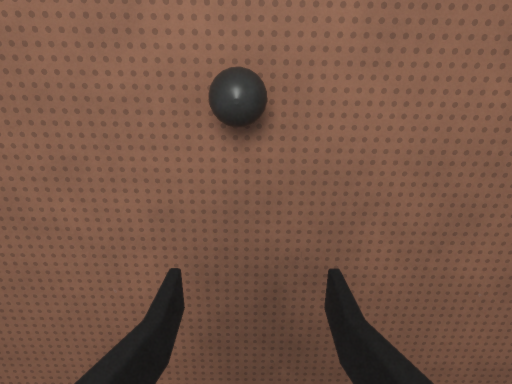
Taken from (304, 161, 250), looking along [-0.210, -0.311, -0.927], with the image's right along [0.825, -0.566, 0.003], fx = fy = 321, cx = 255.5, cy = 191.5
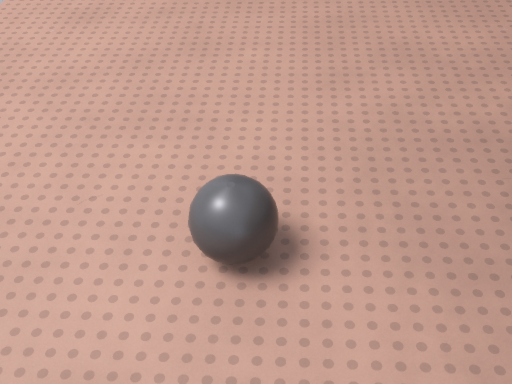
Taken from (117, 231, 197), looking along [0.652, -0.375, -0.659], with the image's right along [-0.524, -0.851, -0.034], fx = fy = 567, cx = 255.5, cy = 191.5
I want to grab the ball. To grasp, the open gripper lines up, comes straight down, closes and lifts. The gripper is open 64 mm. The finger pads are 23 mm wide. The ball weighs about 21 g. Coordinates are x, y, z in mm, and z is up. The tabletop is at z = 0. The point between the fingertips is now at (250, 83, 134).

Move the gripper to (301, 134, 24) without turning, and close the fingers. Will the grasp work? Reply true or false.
false

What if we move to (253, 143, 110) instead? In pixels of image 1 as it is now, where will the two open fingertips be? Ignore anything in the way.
(115, 165) and (256, 165)

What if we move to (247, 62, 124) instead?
(209, 308) and (338, 308)

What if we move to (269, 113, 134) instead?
(172, 220) and (329, 220)

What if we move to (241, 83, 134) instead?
(166, 299) and (307, 299)
